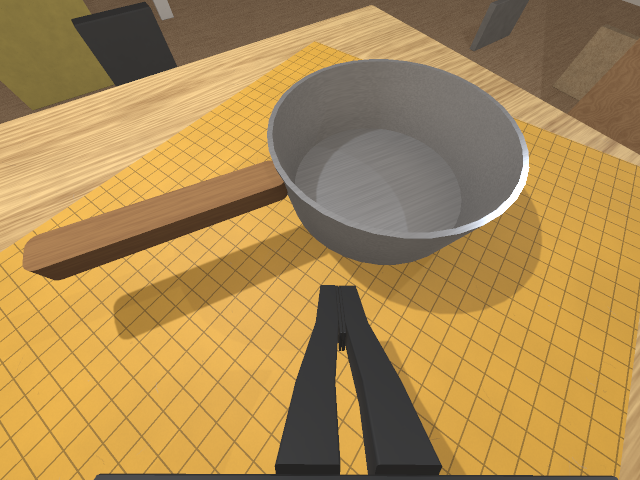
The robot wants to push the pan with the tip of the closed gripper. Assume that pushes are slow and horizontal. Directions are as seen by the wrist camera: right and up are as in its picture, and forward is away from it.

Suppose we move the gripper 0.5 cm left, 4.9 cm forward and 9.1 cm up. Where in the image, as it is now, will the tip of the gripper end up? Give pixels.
(326, 151)

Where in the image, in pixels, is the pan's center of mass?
(372, 172)

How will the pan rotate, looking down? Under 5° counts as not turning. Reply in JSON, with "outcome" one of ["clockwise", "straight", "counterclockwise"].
{"outcome": "clockwise"}
